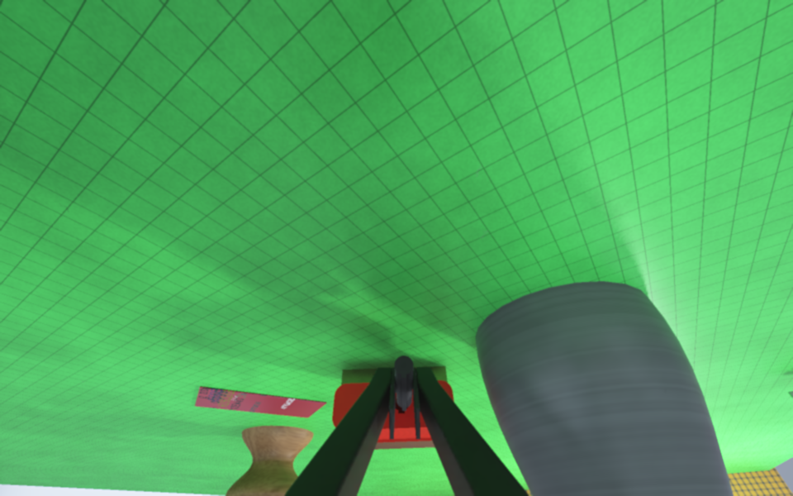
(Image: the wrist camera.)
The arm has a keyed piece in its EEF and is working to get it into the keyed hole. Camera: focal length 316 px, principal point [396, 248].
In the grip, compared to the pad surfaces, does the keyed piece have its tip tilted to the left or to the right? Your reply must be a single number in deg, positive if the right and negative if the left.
0

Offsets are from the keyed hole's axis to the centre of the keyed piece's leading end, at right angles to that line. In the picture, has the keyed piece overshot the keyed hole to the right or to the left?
It has overshot to the right.

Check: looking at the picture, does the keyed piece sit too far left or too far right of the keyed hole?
Too far right
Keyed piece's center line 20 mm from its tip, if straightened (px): [404, 386]
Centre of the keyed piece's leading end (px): [404, 399]

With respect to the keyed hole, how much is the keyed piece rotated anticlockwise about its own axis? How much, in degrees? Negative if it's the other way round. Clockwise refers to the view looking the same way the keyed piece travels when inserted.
-2

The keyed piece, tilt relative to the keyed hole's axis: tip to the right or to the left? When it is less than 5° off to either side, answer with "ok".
ok

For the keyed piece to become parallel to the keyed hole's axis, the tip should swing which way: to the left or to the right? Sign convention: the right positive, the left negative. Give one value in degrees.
0
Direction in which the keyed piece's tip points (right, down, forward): [0.02, 0.66, 0.75]
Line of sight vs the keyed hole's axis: 16°
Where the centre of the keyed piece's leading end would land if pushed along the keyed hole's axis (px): [404, 401]
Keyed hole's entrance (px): [401, 401]
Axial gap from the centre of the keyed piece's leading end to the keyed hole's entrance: 2.4 mm
